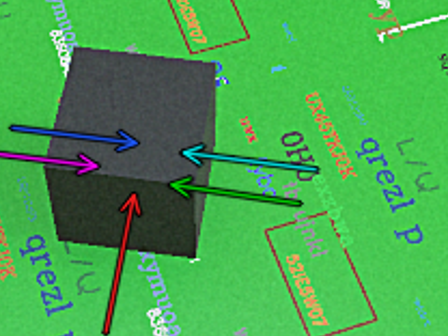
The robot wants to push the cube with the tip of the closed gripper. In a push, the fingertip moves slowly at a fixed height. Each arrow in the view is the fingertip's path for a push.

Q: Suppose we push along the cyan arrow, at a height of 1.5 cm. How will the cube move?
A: It slides, and turns counterclockwise by about 15° (seen from above).
